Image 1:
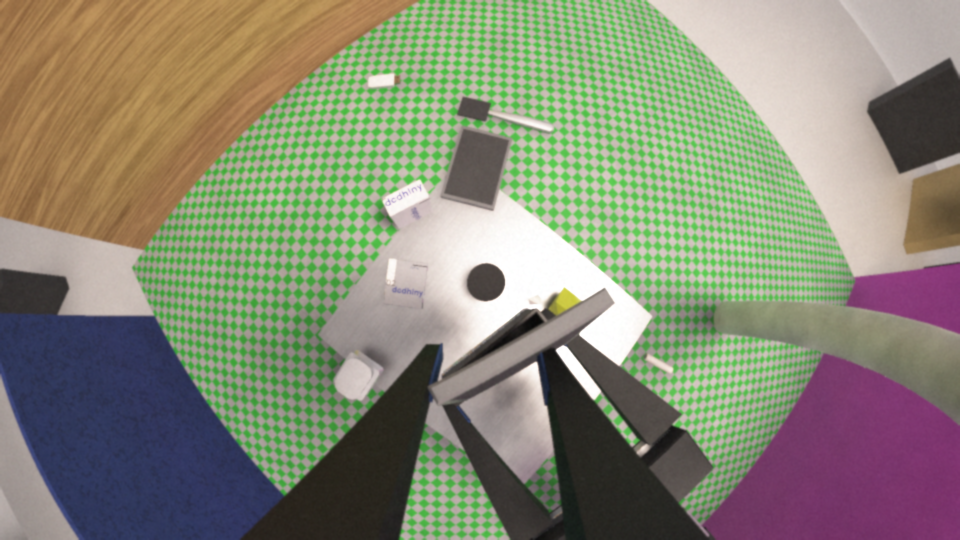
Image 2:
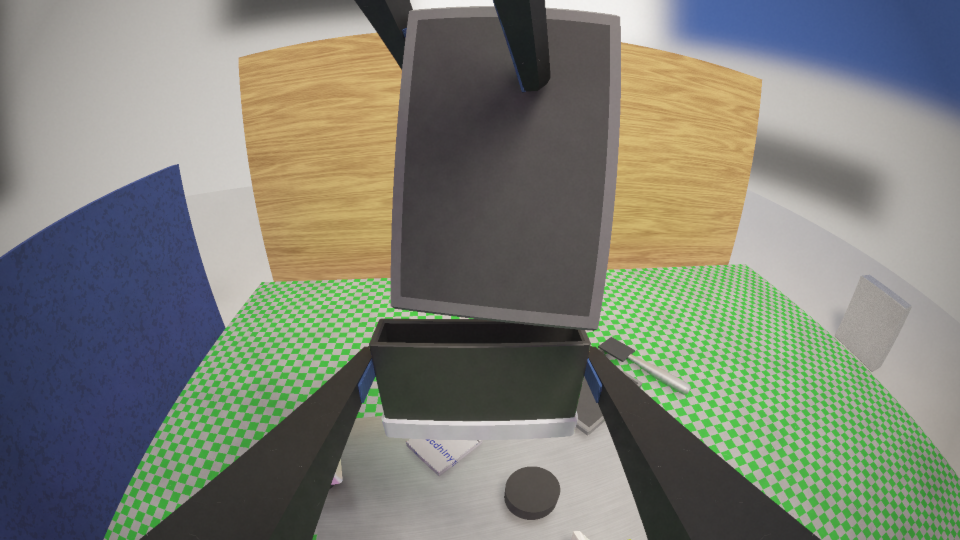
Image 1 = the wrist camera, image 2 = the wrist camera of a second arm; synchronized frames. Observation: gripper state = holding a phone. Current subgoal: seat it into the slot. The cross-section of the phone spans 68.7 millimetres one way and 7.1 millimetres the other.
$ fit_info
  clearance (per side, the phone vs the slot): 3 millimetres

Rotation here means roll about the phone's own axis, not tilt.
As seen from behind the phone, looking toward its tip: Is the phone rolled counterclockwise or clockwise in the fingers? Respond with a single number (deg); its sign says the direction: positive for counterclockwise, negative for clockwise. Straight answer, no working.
31

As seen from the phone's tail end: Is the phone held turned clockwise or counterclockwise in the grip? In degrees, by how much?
counterclockwise, 31°

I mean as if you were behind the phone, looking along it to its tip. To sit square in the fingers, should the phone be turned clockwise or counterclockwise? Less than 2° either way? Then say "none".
clockwise
